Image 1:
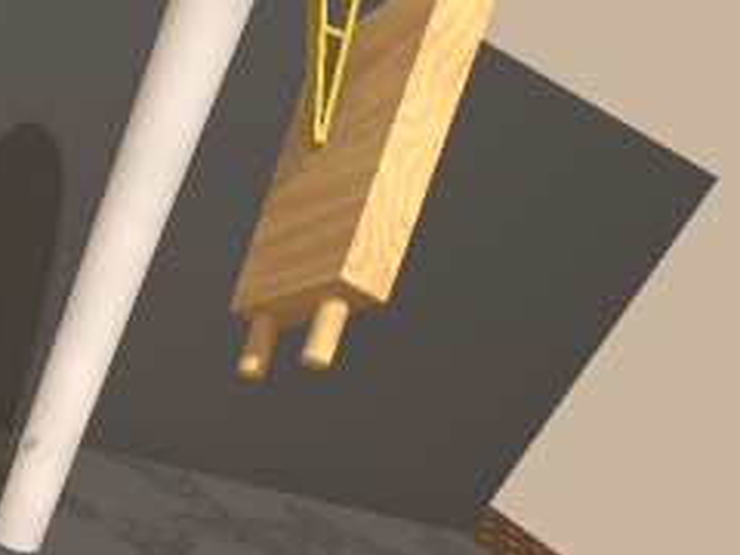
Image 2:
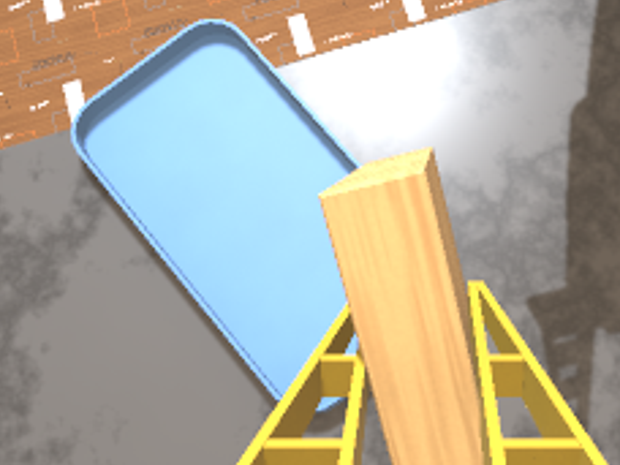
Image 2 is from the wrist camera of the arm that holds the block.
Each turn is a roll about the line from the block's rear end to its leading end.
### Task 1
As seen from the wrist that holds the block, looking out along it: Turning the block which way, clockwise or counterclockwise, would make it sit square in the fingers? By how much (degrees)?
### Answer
14° clockwise
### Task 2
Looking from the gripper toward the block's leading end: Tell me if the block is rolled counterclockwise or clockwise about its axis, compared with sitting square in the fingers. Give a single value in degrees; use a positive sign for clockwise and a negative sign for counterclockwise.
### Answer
-14
